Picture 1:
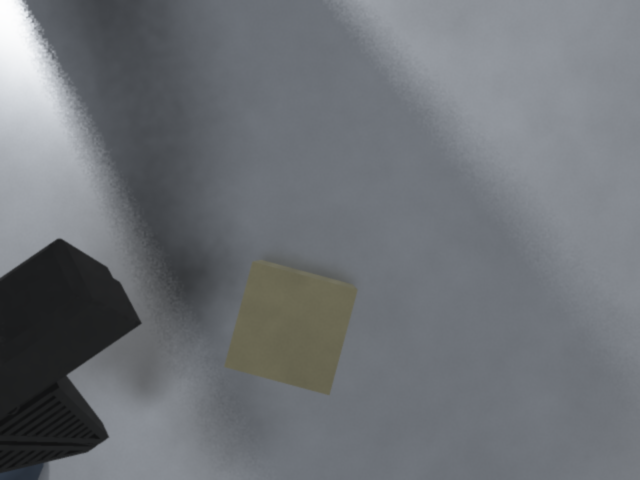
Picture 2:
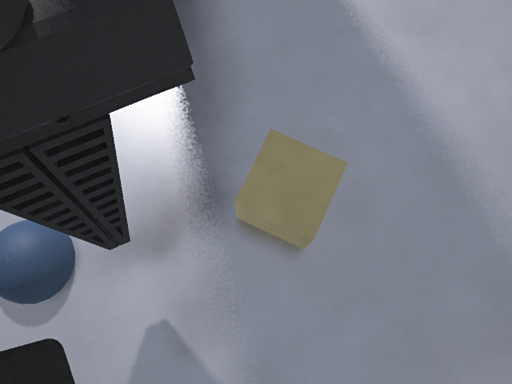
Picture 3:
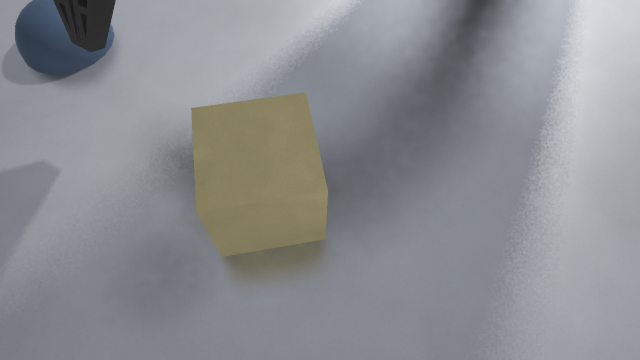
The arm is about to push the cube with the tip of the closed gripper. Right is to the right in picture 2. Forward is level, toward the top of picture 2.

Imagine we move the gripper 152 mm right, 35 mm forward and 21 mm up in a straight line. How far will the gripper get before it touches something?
All the way
